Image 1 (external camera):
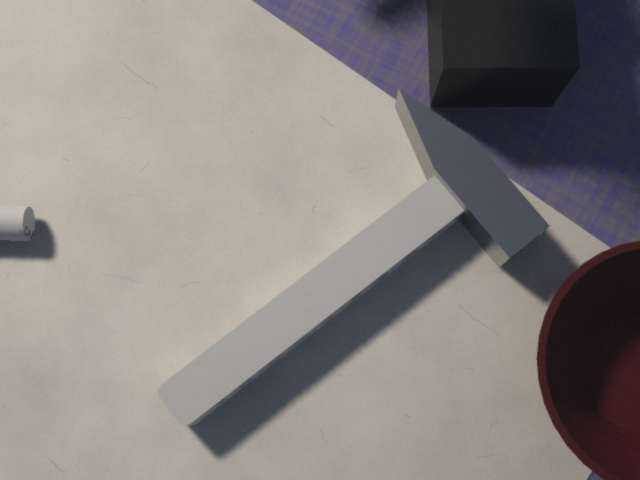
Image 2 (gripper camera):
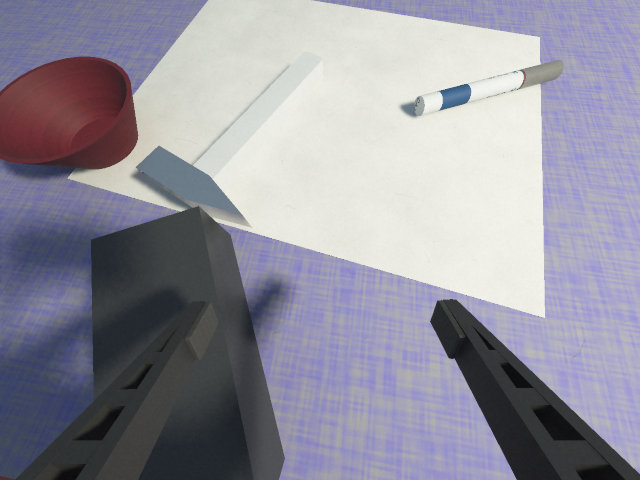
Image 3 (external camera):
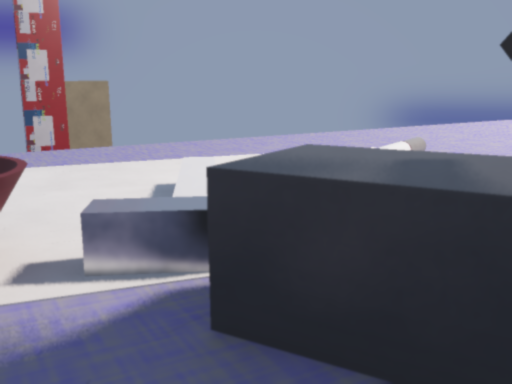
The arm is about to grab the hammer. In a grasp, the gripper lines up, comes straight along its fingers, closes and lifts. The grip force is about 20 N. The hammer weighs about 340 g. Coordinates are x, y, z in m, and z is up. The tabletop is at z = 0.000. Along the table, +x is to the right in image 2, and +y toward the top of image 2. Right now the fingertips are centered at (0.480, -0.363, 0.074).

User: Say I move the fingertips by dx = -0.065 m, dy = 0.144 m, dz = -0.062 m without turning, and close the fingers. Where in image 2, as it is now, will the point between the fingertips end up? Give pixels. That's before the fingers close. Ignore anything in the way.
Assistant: (245, 134)

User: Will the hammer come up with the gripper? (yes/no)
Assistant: yes

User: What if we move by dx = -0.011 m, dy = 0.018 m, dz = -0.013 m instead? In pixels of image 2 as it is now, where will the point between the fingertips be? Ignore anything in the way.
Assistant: (299, 270)

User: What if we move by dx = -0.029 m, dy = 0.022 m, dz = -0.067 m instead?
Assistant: (281, 280)

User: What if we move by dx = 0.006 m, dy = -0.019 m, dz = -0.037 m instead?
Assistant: (335, 354)

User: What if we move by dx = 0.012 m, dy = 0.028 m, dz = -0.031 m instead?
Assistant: (345, 257)

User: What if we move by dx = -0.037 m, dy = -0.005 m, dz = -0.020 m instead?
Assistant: (240, 325)

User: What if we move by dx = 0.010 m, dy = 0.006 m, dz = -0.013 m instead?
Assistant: (347, 296)

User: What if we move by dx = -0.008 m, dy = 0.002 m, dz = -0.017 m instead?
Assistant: (304, 307)

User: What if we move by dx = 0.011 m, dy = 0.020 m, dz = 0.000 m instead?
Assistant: (352, 259)
